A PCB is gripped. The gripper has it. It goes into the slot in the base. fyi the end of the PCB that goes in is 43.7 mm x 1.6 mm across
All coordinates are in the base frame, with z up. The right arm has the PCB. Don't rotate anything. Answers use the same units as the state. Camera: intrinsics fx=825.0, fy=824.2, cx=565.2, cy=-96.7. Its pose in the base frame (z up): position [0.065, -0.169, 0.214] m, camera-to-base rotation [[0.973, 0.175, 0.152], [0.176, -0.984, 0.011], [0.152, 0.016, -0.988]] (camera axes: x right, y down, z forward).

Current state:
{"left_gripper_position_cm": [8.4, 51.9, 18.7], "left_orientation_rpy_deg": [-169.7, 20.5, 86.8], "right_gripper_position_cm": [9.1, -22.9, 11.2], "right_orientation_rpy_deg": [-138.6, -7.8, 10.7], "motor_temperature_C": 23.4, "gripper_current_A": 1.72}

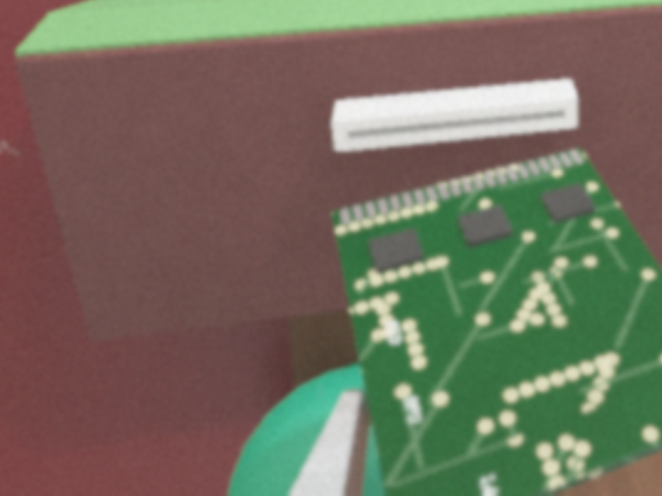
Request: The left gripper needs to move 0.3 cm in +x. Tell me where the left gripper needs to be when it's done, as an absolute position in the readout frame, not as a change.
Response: [8.7, 51.9, 18.7]
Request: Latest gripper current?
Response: 1.72 A
